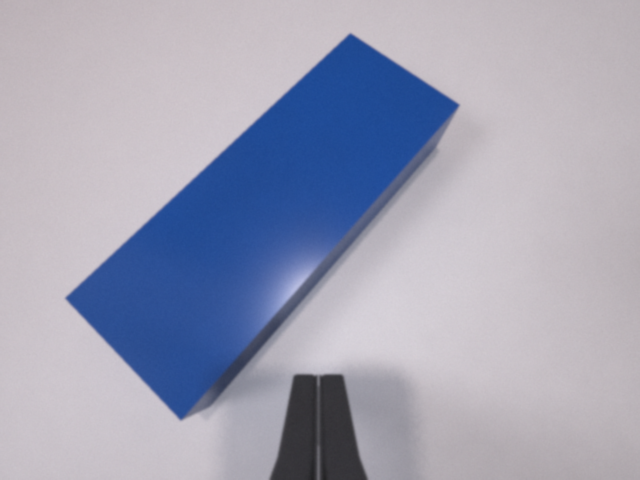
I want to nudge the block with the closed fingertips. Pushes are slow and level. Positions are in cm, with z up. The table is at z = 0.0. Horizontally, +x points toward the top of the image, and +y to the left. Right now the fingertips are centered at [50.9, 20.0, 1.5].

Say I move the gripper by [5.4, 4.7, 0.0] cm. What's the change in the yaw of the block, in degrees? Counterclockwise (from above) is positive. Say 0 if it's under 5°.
-34

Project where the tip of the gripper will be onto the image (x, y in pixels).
[191, 236]
